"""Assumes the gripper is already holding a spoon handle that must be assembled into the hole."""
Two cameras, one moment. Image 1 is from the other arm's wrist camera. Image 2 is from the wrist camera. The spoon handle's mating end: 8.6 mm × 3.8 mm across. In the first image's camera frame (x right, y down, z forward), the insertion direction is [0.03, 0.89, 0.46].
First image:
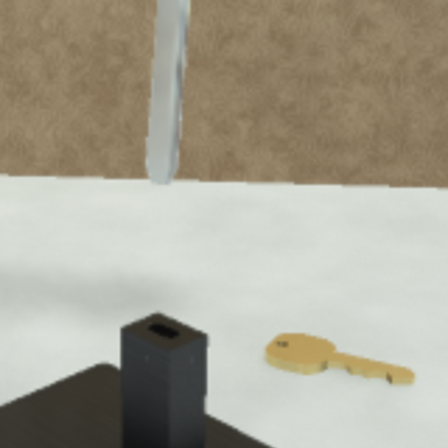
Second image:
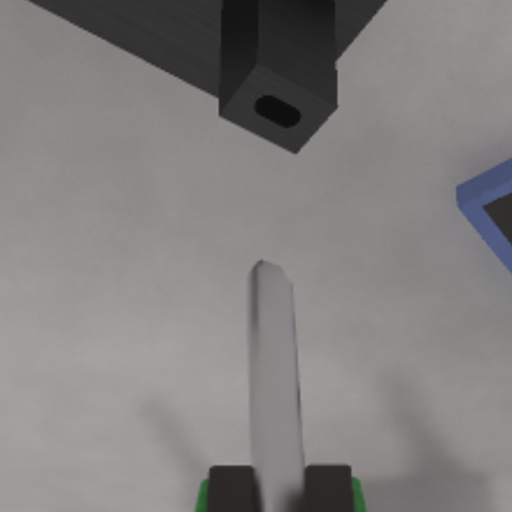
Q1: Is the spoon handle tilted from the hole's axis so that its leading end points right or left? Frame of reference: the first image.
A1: Left
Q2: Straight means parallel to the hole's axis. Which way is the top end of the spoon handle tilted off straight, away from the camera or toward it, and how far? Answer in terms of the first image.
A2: Away from the camera, 10.0 degrees
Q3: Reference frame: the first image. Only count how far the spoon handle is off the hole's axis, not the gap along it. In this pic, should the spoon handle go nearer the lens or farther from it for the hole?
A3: Nearer
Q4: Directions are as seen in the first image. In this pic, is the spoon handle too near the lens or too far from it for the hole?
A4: Too far
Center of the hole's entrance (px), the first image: x=163, y=330
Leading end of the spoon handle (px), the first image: x=160, y=183
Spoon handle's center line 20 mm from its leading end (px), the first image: x=166, y=98
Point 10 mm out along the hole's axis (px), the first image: x=164, y=294
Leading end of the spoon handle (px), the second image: x=268, y=268
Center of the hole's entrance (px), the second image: x=277, y=111
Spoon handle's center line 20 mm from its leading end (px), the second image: x=272, y=352
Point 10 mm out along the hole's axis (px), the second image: x=277, y=152
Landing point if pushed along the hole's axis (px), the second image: x=269, y=102
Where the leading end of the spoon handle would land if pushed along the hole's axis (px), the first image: x=159, y=326
